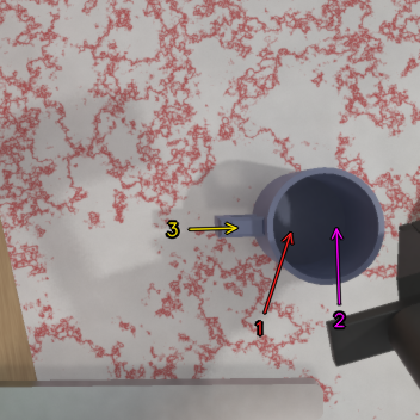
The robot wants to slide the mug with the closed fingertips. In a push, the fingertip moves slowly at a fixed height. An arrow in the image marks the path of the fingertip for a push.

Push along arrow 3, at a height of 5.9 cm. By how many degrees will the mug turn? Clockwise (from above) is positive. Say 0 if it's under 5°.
0

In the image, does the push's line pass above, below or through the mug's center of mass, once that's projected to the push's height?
Through it

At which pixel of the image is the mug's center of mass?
(300, 222)

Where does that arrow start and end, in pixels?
From (189, 229) to (236, 228)
